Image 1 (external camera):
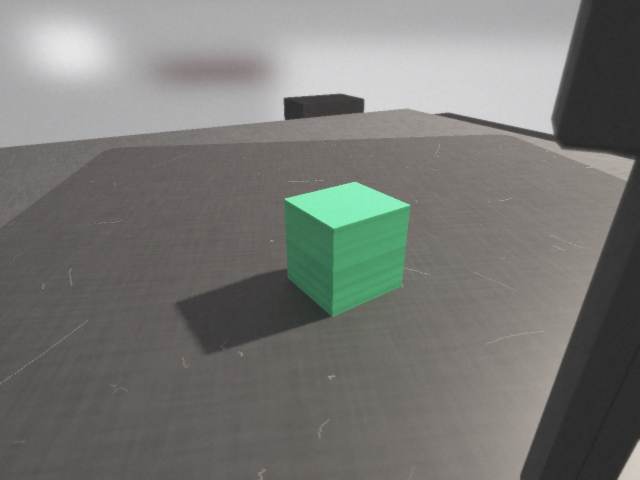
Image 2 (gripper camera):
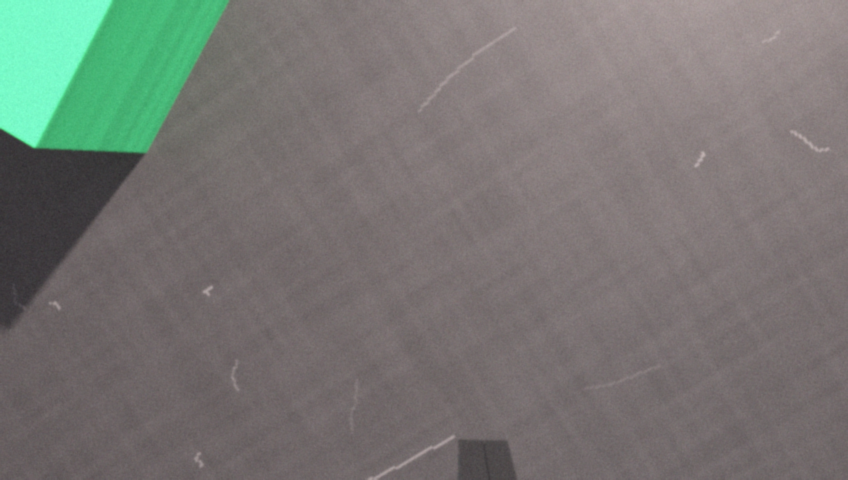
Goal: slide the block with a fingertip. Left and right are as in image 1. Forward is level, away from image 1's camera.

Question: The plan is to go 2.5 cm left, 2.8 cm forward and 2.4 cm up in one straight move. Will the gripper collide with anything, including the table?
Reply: No
